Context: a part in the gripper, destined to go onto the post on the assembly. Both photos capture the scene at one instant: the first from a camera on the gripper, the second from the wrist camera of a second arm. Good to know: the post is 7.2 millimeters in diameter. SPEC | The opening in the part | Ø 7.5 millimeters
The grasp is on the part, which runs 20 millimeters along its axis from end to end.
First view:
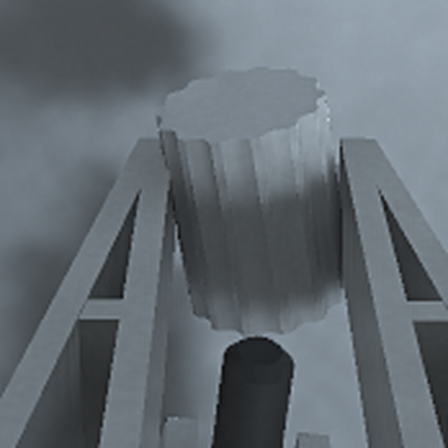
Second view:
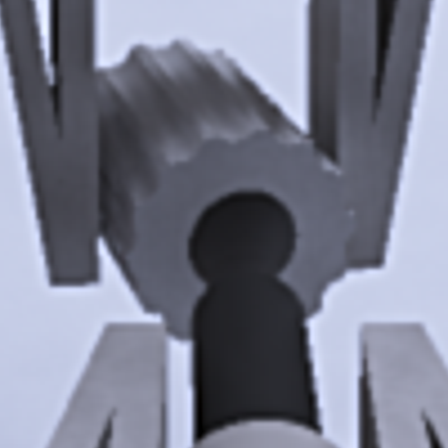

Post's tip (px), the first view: (260, 350)
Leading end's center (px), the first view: (269, 286)
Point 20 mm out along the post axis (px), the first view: (285, 170)
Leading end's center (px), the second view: (242, 242)
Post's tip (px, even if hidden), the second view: (247, 315)
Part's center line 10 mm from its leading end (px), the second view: (201, 186)
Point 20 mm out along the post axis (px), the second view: (238, 192)
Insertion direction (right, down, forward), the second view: [0.02, 0.28, -0.96]
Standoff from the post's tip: 8.2 mm
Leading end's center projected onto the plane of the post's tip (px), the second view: (247, 295)
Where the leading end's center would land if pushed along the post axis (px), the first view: (259, 358)

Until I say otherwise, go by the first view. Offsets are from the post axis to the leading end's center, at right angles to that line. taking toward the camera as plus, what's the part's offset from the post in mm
+1.3 mm

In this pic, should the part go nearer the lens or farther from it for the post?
Farther

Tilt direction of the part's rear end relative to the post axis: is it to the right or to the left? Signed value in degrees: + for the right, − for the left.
-15

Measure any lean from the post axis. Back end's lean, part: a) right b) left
b

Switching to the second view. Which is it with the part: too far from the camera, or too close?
Too close to the camera, 1.3 mm.

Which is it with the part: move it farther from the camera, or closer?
Move it farther from the camera, 1.3 mm.
